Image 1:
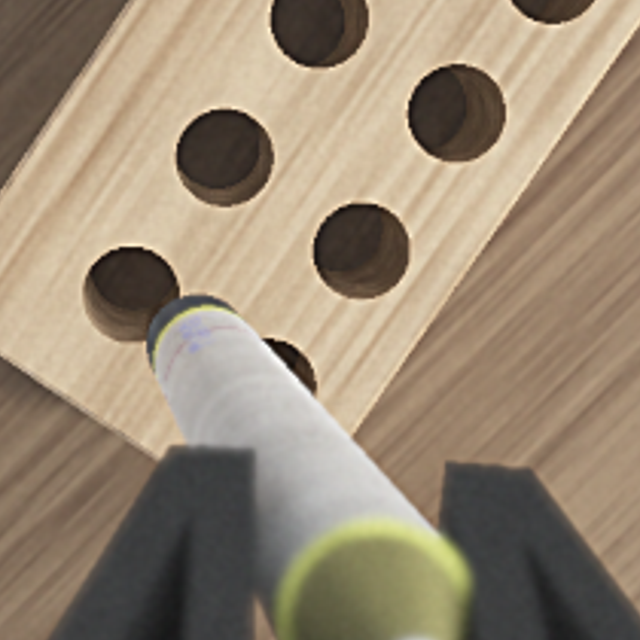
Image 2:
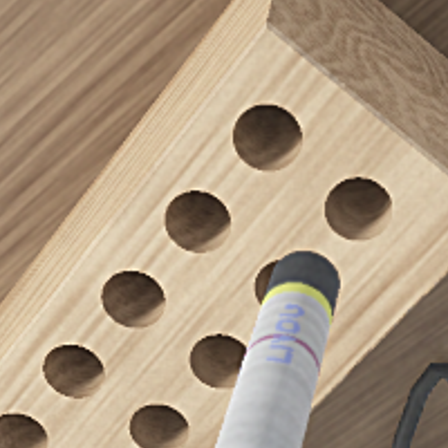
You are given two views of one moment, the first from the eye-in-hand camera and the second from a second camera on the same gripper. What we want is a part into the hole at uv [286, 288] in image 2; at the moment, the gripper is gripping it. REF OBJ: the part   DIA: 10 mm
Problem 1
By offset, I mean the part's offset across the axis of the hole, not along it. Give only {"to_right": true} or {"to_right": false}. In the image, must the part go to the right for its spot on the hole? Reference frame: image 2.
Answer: {"to_right": false}
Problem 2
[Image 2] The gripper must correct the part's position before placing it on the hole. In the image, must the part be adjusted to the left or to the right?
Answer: To the left
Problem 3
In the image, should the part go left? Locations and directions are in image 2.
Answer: Yes
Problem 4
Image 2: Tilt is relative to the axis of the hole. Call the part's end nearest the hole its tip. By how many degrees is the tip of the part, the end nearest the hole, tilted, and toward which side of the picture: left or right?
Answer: 4° to the right
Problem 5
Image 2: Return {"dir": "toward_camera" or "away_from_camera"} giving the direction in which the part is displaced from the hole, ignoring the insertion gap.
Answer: {"dir": "toward_camera"}
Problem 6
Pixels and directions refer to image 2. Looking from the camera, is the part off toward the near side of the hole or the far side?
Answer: Near side
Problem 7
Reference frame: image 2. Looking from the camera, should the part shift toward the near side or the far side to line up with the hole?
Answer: Far side
